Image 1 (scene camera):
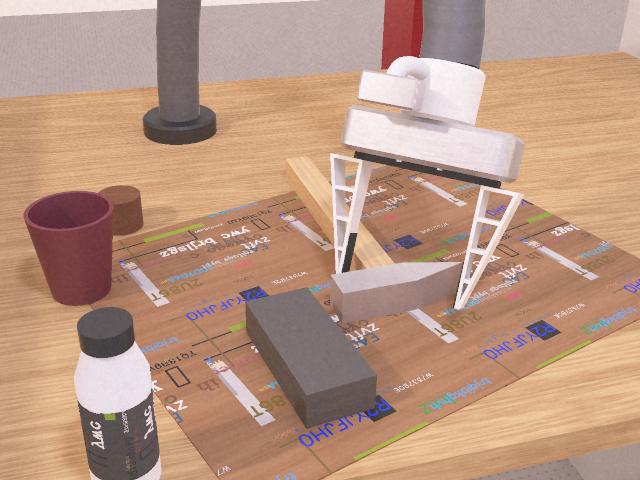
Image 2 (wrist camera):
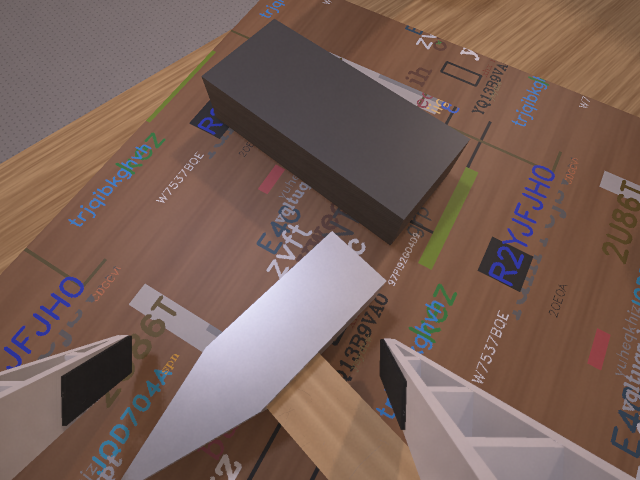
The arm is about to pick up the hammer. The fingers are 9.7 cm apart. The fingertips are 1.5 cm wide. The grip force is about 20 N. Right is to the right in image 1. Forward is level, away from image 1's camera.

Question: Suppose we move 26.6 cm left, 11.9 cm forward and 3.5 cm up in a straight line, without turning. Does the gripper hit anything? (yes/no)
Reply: yes
